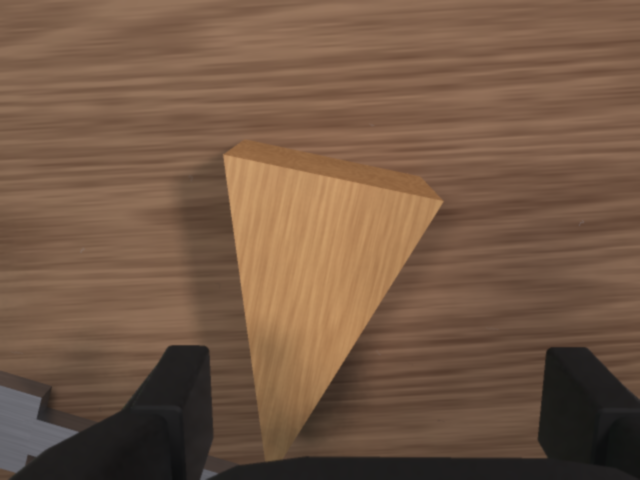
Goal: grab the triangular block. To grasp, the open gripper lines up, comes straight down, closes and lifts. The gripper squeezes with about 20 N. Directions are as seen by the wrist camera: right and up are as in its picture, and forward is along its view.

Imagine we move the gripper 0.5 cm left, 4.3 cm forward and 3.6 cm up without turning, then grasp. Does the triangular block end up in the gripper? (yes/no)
yes

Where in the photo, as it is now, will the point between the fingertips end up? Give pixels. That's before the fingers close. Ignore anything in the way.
(343, 225)

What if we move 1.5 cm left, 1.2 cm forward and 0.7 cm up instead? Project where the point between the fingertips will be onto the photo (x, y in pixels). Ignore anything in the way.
(303, 350)

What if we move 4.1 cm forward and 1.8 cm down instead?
(362, 421)

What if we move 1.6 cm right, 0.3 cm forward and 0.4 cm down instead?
(450, 411)
